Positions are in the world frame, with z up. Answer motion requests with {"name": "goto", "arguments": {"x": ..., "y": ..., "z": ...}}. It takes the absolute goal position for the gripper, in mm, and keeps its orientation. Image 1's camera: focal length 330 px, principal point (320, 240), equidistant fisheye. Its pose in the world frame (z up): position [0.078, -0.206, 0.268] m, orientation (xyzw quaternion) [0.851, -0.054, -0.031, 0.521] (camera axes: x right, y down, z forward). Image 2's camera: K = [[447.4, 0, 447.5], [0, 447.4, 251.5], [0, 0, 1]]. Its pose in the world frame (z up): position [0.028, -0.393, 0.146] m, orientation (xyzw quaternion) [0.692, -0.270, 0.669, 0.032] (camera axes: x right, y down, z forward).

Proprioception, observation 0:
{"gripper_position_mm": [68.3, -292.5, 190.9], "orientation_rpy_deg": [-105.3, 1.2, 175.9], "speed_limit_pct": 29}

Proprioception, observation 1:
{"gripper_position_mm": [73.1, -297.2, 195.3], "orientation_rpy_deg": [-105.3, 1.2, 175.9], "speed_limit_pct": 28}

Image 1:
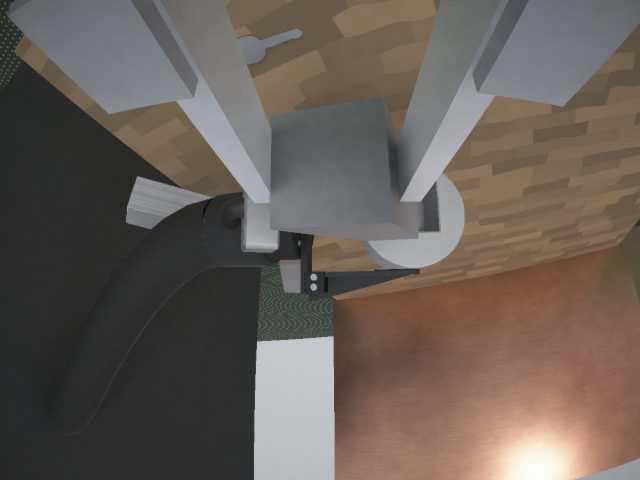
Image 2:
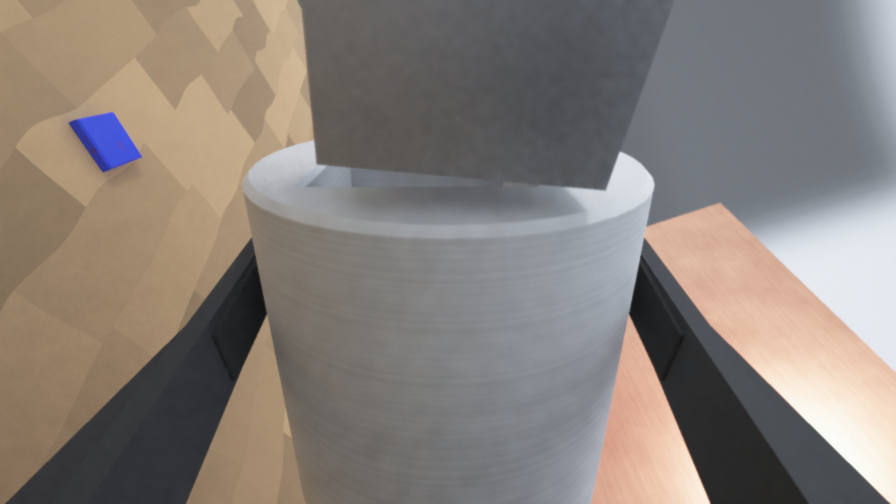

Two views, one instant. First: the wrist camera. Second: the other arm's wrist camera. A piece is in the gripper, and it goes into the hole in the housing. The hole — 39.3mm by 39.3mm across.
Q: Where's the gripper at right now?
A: [73.1, -297.2, 195.3]

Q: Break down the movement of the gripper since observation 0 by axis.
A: [4.8, -4.7, 4.4]

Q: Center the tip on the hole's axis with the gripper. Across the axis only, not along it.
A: {"name": "goto", "arguments": {"x": 91.3, "y": -294.9, "z": 188.8}}
